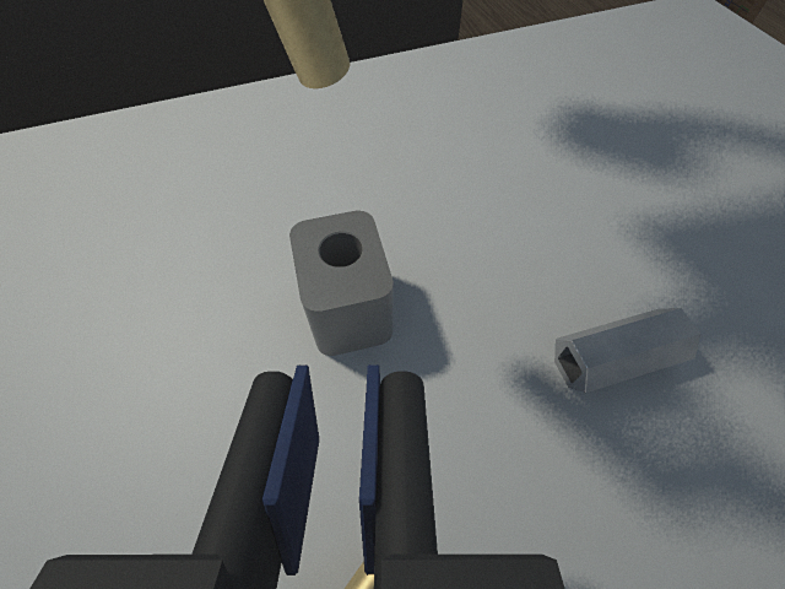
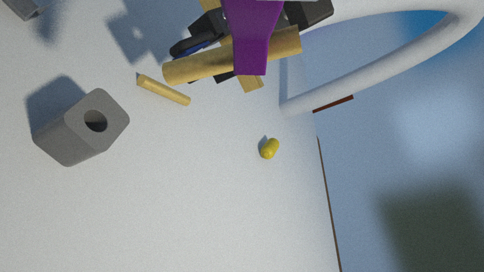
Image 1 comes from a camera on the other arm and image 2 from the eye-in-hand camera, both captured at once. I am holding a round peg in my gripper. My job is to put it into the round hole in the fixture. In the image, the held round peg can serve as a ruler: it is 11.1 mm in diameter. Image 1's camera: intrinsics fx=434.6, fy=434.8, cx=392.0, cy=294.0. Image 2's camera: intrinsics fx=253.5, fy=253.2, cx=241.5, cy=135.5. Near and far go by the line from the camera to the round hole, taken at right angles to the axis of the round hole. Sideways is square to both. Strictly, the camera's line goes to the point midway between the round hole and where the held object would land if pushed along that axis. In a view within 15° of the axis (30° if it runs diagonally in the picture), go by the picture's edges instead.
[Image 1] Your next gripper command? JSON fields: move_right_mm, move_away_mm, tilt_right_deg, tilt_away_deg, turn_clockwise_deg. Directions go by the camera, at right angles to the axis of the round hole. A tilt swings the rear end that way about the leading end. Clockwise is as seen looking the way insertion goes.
{"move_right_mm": -2.5, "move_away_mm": -0.4, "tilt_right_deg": 12, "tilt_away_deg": 3, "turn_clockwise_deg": 0}
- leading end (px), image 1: (324, 69)
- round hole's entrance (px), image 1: (340, 248)
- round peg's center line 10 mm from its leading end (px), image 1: (305, 21)
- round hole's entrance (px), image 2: (96, 120)
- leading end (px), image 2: (168, 74)
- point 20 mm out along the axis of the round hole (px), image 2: (119, 107)
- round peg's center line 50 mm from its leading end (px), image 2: (273, 45)
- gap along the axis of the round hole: 58.5 mm
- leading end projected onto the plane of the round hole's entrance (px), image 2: (92, 117)
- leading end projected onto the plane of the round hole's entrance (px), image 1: (348, 246)
